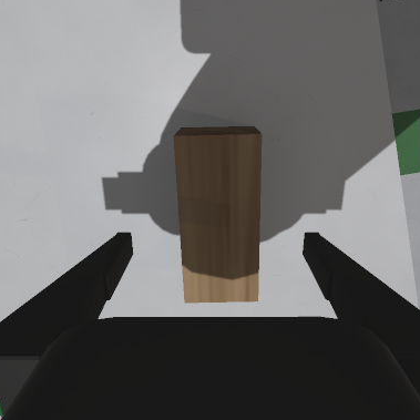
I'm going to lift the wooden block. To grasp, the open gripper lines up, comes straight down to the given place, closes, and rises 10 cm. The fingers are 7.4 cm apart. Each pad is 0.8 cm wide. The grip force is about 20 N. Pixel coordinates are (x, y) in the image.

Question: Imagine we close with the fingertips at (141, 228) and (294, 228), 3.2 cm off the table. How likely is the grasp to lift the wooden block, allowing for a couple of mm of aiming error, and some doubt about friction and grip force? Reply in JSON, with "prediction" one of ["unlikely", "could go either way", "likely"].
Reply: {"prediction": "could go either way"}
